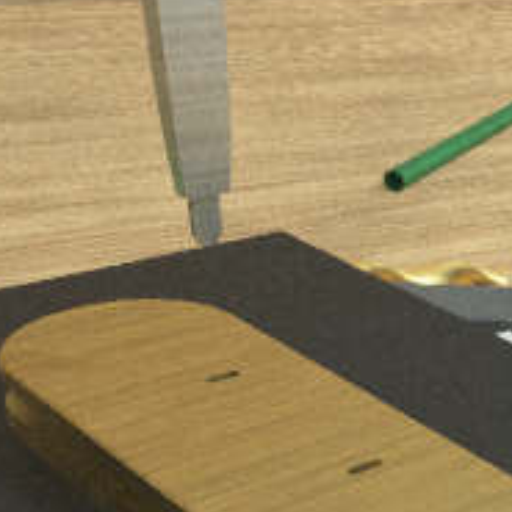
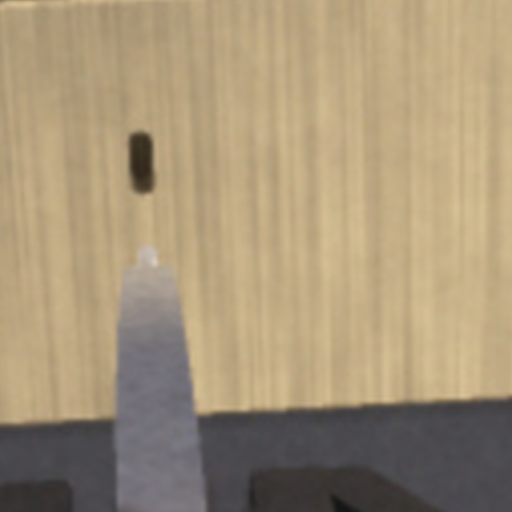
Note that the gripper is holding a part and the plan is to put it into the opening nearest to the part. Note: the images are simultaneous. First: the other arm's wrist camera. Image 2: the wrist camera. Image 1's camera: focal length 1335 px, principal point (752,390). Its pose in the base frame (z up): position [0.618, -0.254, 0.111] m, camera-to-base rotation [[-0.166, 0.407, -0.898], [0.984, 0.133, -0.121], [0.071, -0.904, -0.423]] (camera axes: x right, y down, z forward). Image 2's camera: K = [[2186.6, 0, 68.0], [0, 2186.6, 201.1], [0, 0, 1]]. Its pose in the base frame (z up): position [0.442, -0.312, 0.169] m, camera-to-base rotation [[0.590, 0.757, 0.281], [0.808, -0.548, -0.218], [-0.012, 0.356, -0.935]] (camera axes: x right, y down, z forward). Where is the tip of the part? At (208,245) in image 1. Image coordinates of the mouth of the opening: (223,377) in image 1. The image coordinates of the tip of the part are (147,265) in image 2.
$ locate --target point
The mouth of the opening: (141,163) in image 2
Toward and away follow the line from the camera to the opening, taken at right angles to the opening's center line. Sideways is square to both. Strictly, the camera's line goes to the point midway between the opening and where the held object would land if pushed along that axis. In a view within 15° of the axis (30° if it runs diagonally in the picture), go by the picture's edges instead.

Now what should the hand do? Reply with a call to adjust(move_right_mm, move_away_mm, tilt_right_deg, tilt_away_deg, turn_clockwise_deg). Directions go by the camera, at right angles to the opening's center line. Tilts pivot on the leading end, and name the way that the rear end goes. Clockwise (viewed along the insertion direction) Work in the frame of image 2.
adjust(0.0, 0.0, 0, 0, 0)
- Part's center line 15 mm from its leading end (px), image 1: (195,118)
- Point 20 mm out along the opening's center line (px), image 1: (206,220)
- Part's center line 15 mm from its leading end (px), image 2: (153,380)
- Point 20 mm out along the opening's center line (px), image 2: (148,286)
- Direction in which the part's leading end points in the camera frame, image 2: [0.01, -0.36, 0.93]
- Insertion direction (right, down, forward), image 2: [0.01, -0.36, 0.93]
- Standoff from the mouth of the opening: 17.0 mm
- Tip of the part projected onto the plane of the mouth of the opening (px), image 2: (141,163)
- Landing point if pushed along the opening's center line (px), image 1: (223,377)
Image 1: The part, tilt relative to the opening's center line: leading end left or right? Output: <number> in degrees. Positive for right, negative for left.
0.0
